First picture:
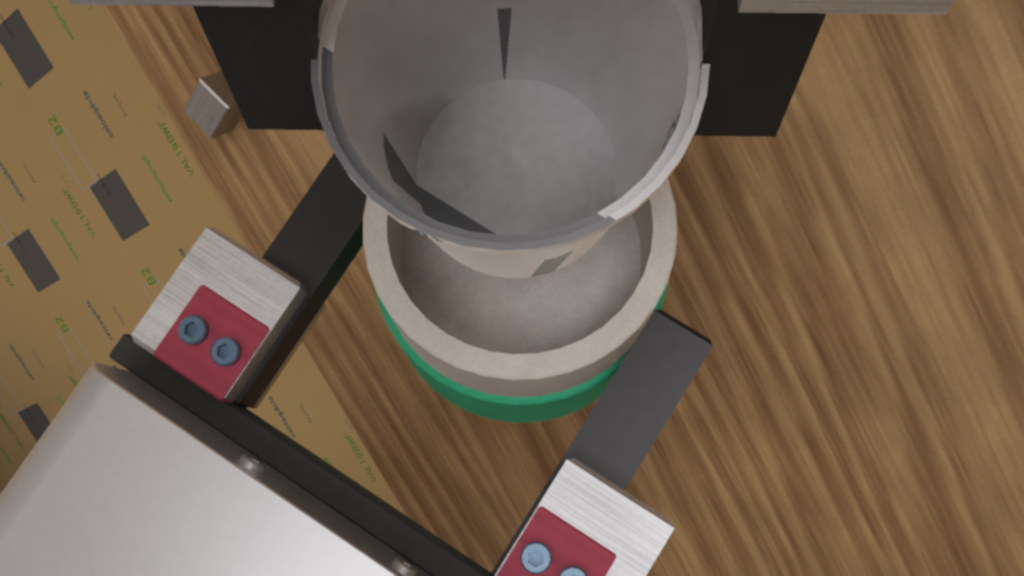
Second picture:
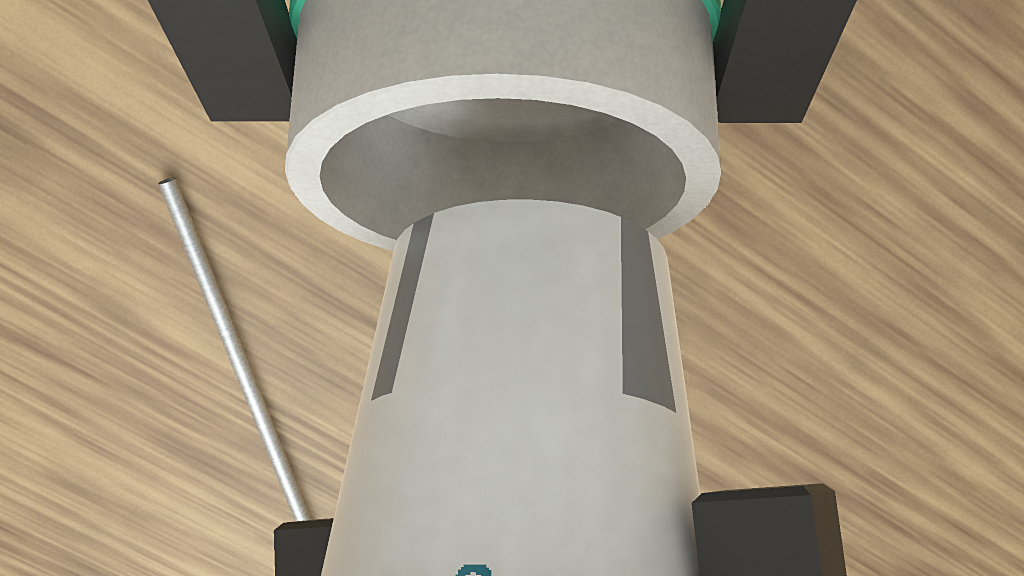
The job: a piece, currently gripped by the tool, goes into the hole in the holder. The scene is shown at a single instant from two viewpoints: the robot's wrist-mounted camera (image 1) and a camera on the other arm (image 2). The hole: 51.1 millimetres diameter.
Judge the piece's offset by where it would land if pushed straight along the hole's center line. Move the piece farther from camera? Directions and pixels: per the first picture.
No

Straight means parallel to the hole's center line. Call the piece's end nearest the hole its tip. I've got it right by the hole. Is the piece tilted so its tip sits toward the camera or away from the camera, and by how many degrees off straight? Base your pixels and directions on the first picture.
Tip away from the camera, 3.9°

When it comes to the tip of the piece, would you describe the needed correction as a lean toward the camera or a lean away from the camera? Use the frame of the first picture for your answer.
Toward

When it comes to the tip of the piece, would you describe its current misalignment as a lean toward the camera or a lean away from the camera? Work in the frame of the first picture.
Away
